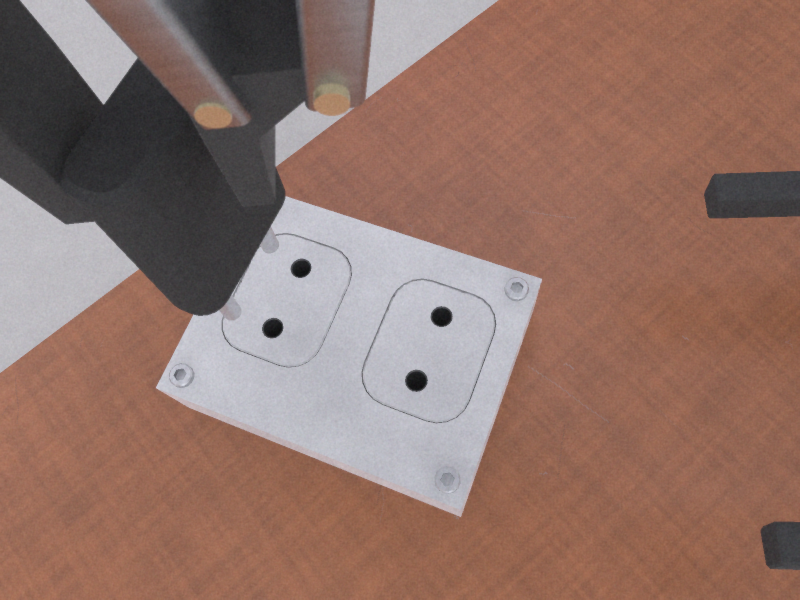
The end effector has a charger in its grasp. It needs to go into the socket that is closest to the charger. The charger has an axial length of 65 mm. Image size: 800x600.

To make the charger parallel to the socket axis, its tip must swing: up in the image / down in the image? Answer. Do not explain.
Up
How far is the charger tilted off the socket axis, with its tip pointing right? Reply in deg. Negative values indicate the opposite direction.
-1
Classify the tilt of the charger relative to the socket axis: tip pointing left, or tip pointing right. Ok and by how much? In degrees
Left, 1°
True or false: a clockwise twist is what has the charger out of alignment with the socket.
True
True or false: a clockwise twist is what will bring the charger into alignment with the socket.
False
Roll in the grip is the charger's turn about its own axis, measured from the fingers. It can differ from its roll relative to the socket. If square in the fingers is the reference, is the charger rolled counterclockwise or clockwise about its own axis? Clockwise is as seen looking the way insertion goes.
Clockwise
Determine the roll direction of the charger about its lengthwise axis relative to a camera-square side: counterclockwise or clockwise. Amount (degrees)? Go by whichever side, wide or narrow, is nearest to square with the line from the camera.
Counterclockwise, 33°
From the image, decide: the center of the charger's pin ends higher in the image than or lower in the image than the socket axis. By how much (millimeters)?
Lower, 5.4 mm
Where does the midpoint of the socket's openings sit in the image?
[287, 297]
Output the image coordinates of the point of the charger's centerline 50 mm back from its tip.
[177, 160]
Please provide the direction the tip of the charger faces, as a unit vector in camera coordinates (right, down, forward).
[0.07, 0.39, 0.92]
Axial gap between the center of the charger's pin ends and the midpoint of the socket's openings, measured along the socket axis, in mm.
26.9 mm
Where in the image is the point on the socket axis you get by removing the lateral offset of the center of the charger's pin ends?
[261, 258]
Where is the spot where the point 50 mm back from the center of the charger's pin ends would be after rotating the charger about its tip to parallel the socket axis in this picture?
[173, 169]
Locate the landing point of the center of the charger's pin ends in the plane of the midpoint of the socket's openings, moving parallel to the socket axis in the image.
[279, 316]
